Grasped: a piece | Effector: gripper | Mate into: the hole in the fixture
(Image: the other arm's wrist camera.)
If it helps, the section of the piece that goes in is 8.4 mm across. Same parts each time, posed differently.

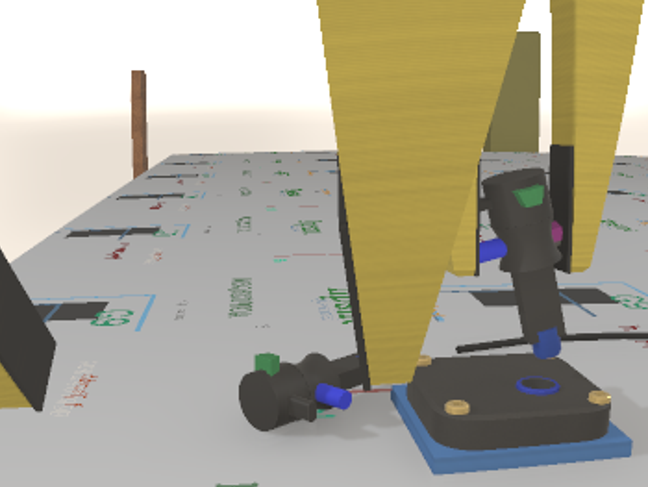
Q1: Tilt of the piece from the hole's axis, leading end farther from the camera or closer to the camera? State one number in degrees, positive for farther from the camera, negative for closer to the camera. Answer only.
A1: +6.1
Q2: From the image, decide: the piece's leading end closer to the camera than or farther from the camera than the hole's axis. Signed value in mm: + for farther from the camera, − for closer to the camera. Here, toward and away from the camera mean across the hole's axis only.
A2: +7.0
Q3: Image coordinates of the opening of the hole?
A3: (538, 383)
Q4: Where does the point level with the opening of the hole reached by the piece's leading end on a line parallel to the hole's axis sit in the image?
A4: (546, 376)
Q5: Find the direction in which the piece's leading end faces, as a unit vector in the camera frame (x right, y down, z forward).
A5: [0.25, 0.92, 0.31]

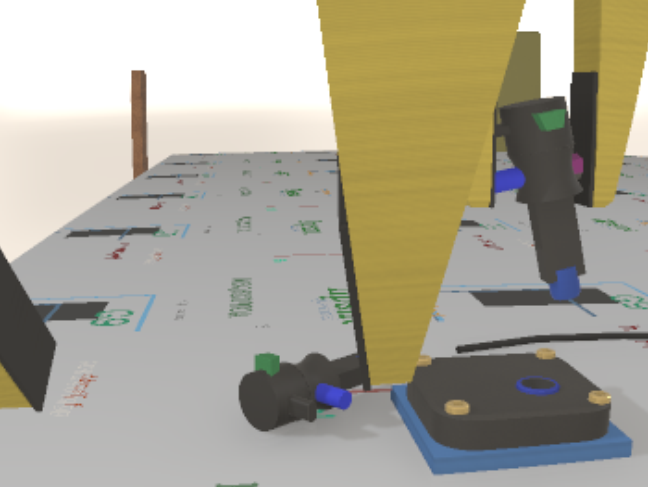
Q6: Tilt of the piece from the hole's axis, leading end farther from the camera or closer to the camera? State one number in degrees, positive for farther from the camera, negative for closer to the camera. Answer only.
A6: +5.0
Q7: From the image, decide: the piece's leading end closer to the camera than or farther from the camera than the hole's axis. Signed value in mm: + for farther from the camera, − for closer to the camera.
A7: -3.7
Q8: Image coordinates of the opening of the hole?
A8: (538, 383)
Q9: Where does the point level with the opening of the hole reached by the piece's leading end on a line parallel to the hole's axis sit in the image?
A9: (559, 389)
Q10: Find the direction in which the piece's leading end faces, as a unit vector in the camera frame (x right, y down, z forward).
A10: [0.22, 0.93, 0.29]

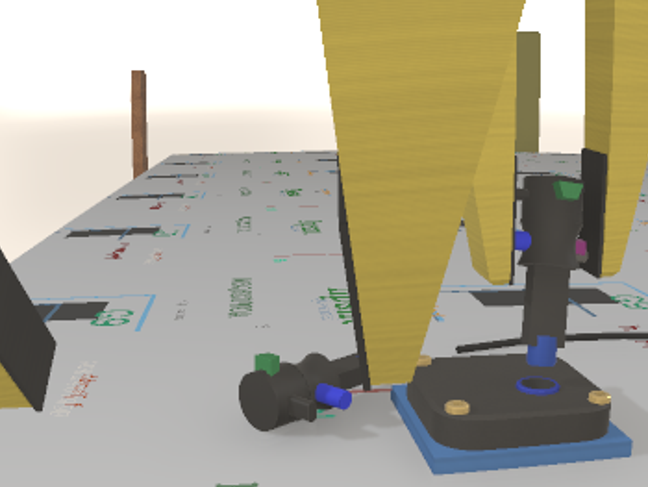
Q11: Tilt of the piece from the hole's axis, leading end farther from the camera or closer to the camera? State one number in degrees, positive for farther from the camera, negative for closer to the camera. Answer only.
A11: -15.5
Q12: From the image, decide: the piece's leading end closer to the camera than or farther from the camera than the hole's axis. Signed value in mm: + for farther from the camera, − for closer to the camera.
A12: +0.2
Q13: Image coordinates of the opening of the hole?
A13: (538, 383)
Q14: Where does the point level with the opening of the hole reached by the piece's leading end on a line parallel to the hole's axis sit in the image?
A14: (539, 383)
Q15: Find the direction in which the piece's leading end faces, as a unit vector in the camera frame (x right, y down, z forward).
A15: [-0.08, 1.00, 0.01]

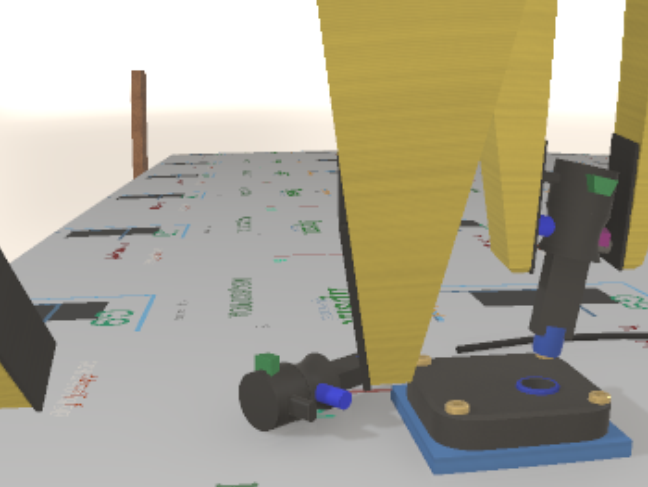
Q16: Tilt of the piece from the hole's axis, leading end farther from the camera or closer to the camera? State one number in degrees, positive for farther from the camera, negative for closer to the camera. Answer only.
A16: -4.5
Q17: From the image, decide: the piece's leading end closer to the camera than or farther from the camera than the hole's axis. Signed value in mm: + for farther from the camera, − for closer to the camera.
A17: -3.6
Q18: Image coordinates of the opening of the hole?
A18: (538, 383)
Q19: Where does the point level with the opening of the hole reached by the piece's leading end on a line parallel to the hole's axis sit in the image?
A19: (543, 387)
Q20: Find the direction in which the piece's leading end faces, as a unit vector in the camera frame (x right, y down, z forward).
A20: [-0.18, 0.96, 0.23]

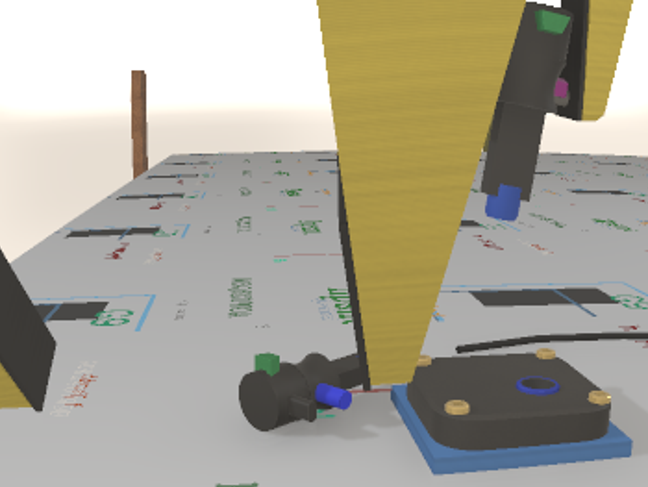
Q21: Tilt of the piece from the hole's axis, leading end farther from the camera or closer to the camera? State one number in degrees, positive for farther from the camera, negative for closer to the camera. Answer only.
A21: -2.9
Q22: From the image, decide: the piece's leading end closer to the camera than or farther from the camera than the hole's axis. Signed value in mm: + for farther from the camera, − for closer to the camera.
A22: -20.8
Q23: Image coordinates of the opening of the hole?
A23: (538, 383)
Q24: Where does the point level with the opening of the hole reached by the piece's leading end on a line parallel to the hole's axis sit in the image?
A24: (491, 406)
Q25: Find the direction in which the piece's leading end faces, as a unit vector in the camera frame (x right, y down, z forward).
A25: [-0.16, 0.96, 0.25]

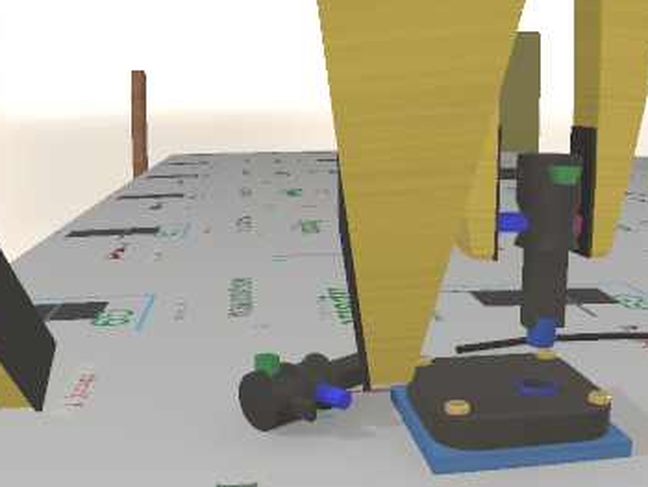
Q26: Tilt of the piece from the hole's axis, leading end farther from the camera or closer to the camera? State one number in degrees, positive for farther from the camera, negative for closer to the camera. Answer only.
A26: 0.0
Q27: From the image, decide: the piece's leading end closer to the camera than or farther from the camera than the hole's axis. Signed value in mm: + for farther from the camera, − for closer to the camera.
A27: 0.0
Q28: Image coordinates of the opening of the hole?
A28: (538, 383)
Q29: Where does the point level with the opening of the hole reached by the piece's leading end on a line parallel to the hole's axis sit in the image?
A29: (538, 383)
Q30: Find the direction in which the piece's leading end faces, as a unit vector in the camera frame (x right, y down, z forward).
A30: [0.00, 0.96, 0.27]

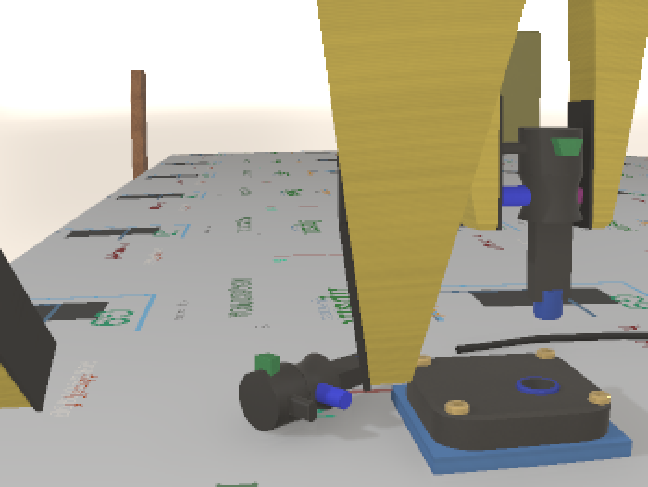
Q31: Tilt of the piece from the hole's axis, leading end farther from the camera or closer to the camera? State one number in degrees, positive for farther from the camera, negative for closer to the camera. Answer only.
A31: +0.8
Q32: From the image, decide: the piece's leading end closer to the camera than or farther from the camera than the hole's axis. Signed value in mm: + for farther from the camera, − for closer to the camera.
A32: +3.6
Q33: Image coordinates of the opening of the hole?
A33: (538, 383)
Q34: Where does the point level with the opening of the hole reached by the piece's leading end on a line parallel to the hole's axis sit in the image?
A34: (543, 379)
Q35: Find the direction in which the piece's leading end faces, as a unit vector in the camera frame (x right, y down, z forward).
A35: [0.03, 0.96, 0.28]

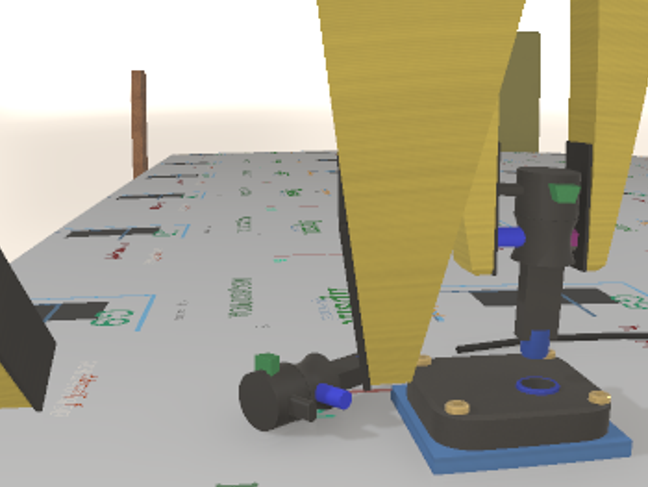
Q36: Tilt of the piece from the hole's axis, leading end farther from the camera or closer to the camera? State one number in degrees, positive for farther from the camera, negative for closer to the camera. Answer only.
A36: +2.3
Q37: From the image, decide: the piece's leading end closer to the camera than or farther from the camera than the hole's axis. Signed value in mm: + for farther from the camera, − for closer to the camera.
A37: +4.0
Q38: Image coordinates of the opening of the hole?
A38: (538, 383)
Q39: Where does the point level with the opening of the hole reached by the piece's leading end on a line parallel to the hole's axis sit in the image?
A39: (532, 378)
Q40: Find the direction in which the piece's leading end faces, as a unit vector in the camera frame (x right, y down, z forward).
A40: [-0.03, 0.95, 0.31]
